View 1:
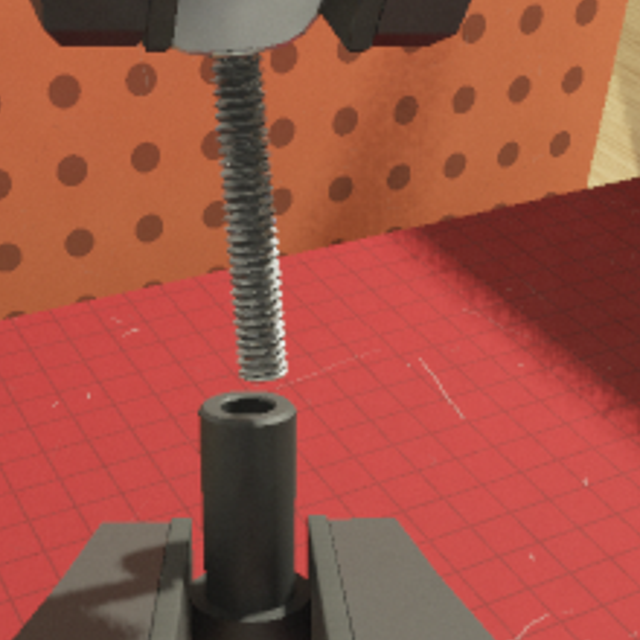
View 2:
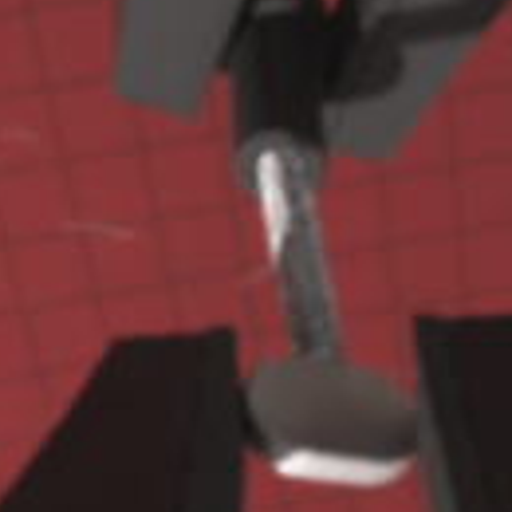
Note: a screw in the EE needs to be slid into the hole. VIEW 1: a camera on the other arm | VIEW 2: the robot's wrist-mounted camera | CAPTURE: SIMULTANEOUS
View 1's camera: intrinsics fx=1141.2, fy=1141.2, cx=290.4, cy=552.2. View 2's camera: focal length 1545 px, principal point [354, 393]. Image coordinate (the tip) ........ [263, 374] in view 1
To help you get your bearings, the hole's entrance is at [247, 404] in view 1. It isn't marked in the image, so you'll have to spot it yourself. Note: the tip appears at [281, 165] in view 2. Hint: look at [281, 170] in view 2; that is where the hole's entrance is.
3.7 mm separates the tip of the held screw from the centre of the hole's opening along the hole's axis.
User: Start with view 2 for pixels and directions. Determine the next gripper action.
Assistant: Tilt the screw's tail end 4° left, pivoting on its tip. Shift the screw 3.6 mm away from the camera. Then push it straight in.
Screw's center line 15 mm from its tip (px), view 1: [246, 180]
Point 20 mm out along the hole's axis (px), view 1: [242, 154]
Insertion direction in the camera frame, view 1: [0.00, 0.89, 0.45]
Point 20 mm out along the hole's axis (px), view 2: [293, 334]
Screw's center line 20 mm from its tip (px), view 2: [313, 335]
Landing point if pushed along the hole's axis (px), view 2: [279, 137]
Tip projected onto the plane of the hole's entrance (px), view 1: [263, 418]
